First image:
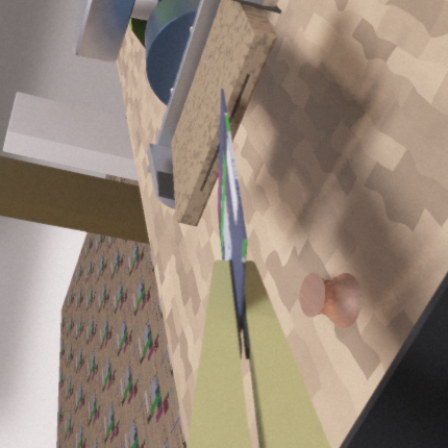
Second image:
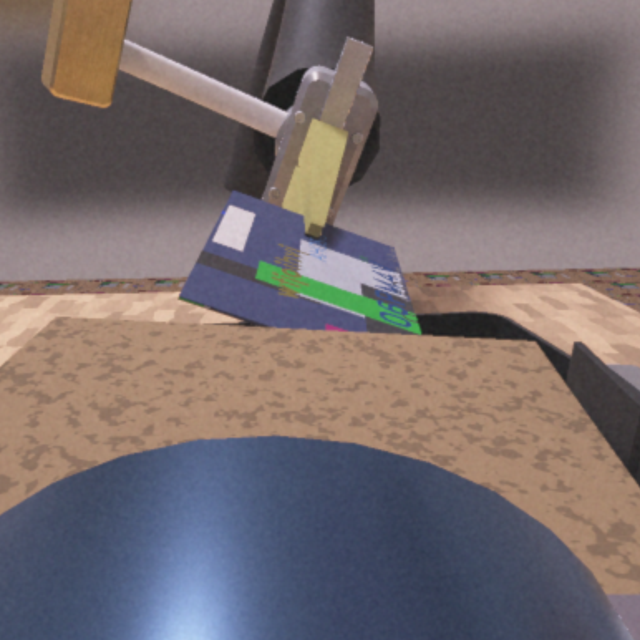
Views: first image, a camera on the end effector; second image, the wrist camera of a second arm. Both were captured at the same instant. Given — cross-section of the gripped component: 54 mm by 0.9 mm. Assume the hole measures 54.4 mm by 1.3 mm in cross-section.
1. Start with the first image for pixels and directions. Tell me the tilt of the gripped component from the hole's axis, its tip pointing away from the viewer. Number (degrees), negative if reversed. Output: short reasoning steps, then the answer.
If it were straight, the gripped component would be seen about 33° from end-on
It's seen about 30° from end-on
Its back end leans 33 - 30 = 3° toward the viewer, so its tip points away from the viewer
=> +3
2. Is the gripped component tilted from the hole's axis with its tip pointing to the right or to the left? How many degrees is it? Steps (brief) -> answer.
Tip at [220, 153]
50 mm back along its center line: [229, 234]
If it were straight, that would be at [237, 239]
The difference has a component of 6.6 px to the left
At about 3.27 px/mm, that's 6.6 / 3.27 = 2.0 mm
Its back end leans asin(2.0 / 50) = 2° that way, so its tip points to the right
=> right, 2°
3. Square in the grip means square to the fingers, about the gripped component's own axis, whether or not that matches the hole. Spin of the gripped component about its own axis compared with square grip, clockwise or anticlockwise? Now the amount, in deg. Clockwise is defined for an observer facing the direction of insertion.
0°
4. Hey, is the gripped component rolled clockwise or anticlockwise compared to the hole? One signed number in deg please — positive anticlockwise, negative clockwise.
+18
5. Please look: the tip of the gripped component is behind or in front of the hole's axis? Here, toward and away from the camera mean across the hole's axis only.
behind
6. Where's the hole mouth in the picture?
[223, 136]
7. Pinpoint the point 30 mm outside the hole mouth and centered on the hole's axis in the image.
[233, 181]
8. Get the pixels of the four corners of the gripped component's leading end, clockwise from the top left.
[220, 92], [223, 91], [219, 207], [217, 207]
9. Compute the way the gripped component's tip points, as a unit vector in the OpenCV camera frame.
[0.06, -0.50, 0.86]
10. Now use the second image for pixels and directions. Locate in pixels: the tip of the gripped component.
[309, 341]
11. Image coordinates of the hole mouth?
[282, 349]
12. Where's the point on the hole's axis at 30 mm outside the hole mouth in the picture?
[292, 297]
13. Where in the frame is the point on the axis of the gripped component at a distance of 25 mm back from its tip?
[311, 293]
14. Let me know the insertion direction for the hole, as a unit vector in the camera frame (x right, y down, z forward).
[-0.06, 0.35, -0.94]
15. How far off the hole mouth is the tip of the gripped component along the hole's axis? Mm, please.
4.1 mm
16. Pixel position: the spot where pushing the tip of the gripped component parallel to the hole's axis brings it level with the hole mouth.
[308, 350]
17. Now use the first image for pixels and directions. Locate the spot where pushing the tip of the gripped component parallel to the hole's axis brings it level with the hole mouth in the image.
[219, 147]
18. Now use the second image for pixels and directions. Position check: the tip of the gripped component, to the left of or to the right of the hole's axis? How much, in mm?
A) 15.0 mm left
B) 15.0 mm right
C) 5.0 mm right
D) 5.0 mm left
C
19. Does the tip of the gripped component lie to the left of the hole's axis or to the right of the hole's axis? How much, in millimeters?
right, 5.0 mm
